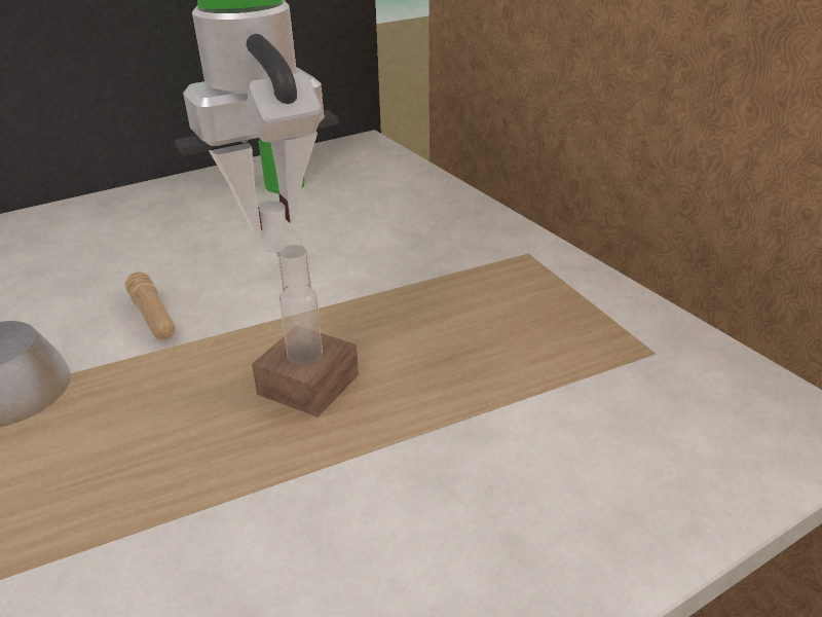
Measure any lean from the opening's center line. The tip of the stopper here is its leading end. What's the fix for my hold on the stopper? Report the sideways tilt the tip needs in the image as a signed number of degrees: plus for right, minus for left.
2°

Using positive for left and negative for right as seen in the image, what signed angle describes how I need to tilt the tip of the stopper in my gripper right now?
-2°

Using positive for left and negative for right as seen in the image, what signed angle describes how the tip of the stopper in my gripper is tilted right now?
2°

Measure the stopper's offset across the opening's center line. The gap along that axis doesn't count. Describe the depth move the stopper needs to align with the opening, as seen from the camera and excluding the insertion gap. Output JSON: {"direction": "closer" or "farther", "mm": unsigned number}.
{"direction": "closer", "mm": 4.6}

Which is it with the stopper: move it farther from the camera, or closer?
Move it closer to the camera, 4.6 mm.

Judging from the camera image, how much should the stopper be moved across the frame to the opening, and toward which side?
14.5 mm toward the right
